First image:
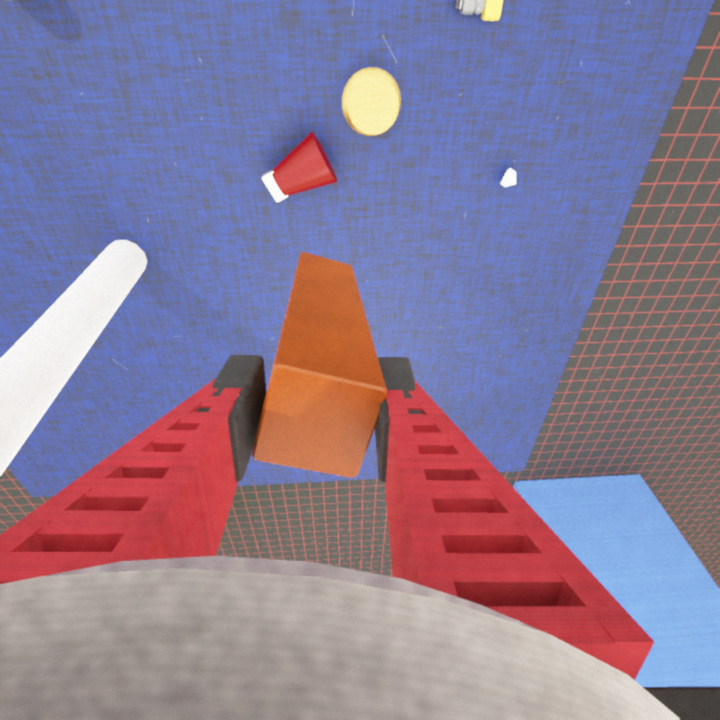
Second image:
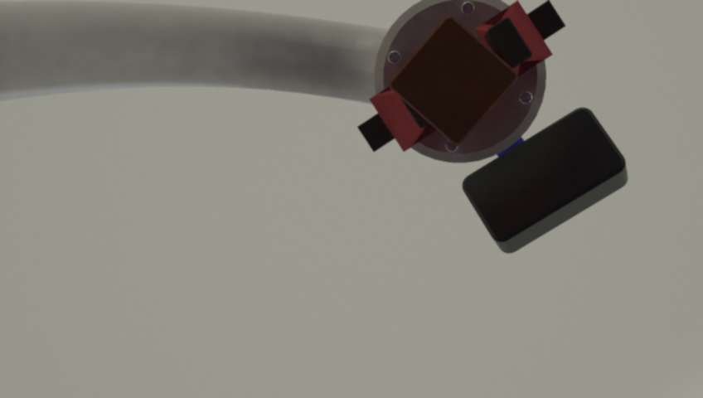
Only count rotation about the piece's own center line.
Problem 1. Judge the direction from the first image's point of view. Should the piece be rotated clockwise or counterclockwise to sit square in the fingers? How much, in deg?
15° counterclockwise
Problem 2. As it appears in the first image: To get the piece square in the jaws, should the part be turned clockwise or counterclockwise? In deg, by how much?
15° counterclockwise
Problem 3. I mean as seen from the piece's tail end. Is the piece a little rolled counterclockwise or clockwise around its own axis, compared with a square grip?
clockwise
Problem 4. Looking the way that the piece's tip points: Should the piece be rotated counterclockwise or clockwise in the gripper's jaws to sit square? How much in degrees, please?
15° counterclockwise
